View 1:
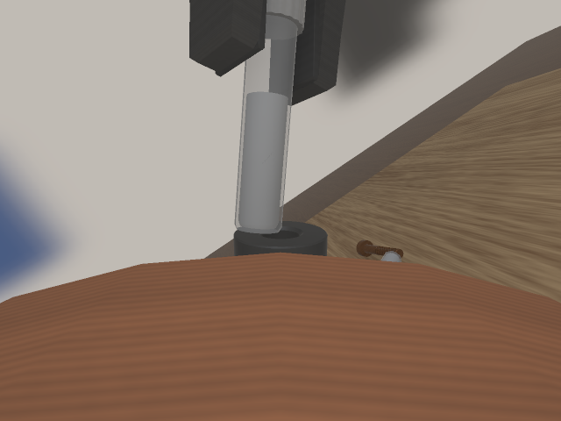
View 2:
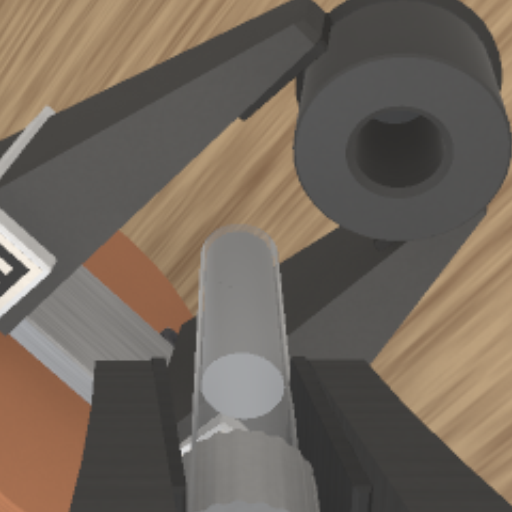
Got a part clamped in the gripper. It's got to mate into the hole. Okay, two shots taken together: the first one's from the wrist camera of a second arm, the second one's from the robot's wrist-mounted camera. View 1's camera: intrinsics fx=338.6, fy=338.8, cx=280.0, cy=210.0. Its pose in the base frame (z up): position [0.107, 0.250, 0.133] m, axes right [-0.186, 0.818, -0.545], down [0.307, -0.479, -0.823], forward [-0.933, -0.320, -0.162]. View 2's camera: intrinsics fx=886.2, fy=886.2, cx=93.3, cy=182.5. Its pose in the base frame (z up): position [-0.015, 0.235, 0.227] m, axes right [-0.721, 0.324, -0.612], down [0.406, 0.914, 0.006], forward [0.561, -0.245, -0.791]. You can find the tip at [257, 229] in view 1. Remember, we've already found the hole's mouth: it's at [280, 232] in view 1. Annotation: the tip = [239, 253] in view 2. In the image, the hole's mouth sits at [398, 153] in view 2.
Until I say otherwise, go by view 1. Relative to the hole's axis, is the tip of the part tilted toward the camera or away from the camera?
toward
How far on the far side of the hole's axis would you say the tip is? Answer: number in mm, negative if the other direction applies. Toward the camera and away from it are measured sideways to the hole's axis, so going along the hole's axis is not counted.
-22.5
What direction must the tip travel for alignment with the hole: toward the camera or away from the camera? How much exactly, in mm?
away, 22.5 mm
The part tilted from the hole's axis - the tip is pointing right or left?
left
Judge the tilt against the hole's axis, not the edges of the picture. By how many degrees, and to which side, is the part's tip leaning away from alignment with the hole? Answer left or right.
5 degrees, left
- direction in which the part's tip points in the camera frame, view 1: [-0.08, 0.99, 0.10]
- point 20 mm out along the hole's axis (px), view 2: [402, 231]
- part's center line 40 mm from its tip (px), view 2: [244, 468]
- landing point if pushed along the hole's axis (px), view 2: [245, 227]
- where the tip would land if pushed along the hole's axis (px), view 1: [258, 260]
